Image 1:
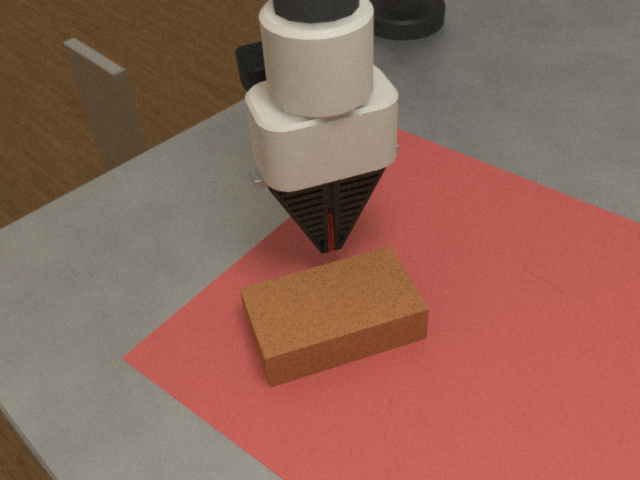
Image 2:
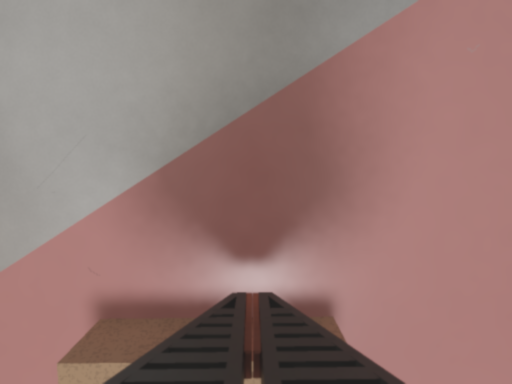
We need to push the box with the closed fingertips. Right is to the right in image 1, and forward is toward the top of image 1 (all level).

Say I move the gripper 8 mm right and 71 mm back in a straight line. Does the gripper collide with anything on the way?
Yes.
